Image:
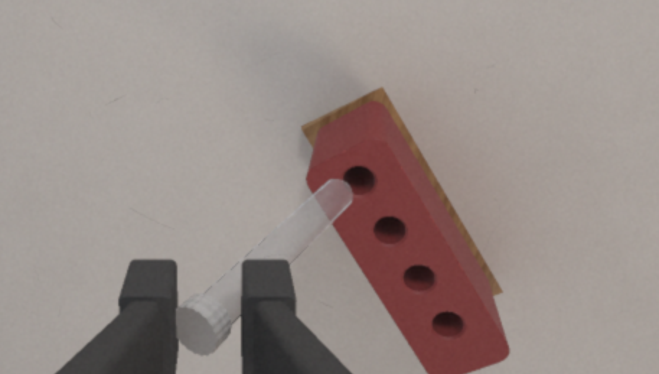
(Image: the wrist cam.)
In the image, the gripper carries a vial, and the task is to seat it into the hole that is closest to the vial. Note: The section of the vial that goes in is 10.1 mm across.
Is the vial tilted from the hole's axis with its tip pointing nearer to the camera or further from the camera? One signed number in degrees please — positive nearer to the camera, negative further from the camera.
3.0
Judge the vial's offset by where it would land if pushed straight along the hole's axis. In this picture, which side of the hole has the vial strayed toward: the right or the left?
It has strayed toward the left.
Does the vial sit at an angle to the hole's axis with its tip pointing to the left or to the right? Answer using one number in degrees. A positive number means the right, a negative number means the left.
20.8
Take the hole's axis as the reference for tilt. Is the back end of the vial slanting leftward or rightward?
It slants leftward.
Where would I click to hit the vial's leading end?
(339, 192)
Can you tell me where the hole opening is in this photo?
(358, 181)
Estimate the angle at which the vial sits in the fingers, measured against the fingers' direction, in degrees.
33.7°
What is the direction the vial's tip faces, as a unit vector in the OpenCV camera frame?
[0.55, -0.35, 0.76]
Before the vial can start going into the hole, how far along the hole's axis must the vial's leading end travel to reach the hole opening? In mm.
13.2 mm
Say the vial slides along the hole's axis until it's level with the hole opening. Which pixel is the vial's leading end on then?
(341, 176)
